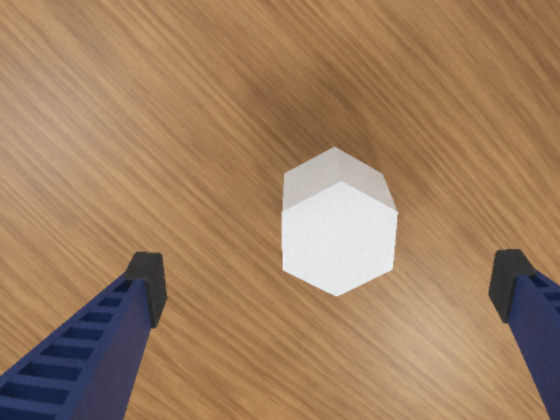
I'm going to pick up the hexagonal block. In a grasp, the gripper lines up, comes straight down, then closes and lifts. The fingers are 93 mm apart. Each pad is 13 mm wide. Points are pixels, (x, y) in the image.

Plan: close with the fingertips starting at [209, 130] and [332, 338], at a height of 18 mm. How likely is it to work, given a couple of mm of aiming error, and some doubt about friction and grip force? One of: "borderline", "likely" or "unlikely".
unlikely
